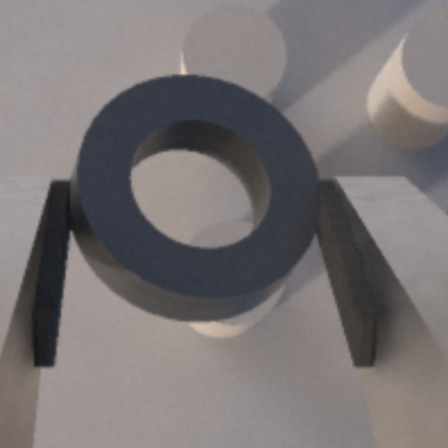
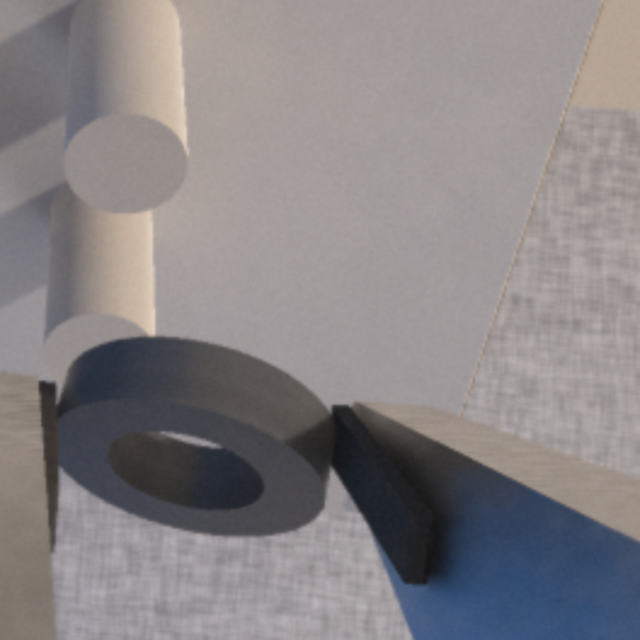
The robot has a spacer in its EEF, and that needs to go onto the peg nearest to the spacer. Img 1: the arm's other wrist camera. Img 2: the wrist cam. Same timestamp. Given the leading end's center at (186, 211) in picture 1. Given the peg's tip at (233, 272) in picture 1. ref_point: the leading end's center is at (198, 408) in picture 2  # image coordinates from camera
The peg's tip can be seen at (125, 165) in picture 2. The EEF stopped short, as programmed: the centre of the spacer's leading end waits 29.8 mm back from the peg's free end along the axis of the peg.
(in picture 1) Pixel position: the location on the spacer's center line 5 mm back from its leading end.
(198, 187)
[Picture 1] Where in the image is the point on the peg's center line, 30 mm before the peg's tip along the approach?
(253, 240)
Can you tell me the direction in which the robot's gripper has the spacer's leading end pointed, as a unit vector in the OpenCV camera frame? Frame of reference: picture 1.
[-0.19, 0.44, 0.88]
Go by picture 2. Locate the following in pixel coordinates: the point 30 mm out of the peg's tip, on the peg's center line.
(126, 380)
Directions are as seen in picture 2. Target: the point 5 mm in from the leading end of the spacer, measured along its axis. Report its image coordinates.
(186, 462)
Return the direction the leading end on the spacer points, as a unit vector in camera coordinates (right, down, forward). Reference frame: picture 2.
[0.28, -0.79, 0.55]
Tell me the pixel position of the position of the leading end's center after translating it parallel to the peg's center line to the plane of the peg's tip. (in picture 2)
(186, 192)
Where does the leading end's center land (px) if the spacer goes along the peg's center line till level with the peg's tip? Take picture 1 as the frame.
(178, 248)
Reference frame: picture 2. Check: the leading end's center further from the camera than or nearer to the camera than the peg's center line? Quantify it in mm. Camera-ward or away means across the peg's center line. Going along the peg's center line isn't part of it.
4 mm further
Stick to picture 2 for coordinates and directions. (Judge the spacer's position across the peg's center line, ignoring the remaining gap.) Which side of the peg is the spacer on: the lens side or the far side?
the far side
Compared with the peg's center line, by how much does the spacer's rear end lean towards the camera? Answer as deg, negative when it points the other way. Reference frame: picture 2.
-17
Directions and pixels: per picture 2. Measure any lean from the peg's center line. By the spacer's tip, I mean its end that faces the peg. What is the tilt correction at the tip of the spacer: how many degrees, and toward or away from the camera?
17° away from the camera
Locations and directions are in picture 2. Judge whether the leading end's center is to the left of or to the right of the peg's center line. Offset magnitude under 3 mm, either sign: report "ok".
right
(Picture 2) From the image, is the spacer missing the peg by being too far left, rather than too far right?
No
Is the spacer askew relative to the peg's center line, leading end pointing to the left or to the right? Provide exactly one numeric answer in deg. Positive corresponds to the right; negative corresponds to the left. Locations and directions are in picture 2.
14
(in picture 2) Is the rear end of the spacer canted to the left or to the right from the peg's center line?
left
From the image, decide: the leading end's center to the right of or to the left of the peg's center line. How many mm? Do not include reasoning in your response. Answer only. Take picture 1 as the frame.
6 mm left
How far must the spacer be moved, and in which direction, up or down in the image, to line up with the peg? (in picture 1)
3 mm down
